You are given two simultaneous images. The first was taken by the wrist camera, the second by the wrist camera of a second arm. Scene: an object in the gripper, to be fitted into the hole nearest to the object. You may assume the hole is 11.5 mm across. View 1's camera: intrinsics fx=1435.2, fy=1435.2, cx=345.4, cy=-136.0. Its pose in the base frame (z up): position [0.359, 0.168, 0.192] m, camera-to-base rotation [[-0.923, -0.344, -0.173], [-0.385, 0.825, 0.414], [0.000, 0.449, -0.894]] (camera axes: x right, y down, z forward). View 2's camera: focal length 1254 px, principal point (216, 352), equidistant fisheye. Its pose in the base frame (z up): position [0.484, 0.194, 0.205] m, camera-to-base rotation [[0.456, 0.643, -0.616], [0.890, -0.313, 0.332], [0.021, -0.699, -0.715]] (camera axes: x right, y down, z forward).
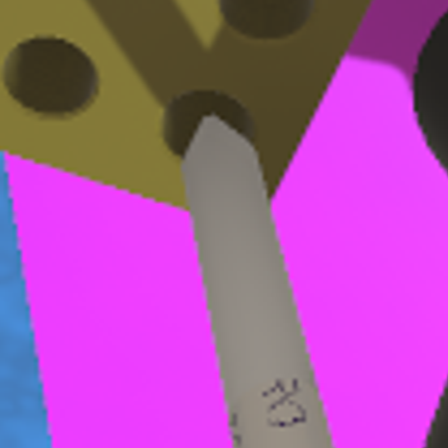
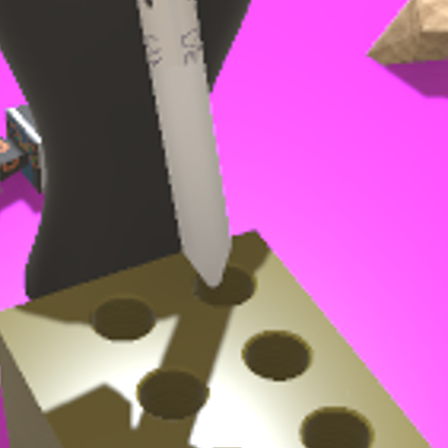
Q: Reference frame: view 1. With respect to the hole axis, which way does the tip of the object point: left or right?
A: Left
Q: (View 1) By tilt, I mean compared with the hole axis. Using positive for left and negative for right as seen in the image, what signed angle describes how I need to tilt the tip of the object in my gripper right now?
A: -13°
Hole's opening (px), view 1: (206, 131)
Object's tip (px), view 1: (210, 122)
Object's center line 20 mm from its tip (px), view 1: (234, 231)
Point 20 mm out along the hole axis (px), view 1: (190, 240)
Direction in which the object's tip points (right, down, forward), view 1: [-0.22, -0.45, 0.87]
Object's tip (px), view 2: (213, 283)
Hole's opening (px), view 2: (224, 283)
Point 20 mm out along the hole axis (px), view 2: (226, 199)
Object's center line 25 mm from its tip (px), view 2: (193, 165)
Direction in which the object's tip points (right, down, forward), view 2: [0.14, 0.79, 0.59]
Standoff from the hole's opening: 1.2 mm
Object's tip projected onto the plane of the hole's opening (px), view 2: (213, 288)
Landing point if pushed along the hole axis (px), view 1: (211, 116)
